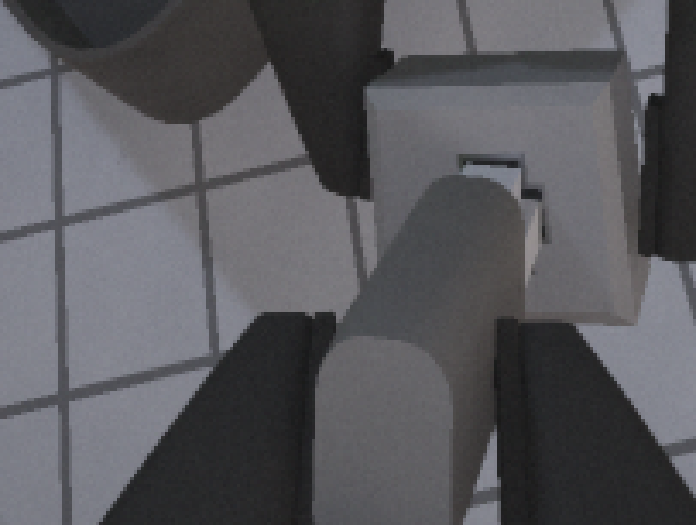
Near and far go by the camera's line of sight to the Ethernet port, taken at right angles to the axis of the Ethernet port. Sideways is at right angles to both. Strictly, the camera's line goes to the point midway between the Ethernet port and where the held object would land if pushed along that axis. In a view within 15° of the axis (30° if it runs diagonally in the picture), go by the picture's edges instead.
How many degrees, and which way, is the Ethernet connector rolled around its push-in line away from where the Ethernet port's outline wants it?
6° clockwise.

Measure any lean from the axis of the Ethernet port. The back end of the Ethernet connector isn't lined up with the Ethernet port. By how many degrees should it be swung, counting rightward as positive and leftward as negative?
-2°

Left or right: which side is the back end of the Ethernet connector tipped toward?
Right
